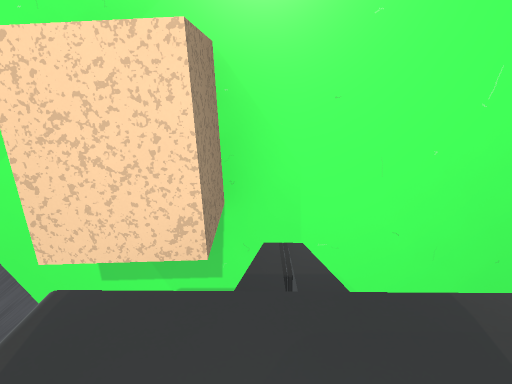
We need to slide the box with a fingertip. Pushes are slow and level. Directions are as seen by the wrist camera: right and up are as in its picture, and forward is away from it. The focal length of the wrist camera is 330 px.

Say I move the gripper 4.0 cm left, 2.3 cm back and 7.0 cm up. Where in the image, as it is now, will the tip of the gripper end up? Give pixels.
(181, 72)

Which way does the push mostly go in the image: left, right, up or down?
up

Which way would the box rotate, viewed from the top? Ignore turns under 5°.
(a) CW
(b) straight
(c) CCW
c

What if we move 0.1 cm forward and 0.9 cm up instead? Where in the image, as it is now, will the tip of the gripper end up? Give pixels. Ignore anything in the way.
(282, 230)
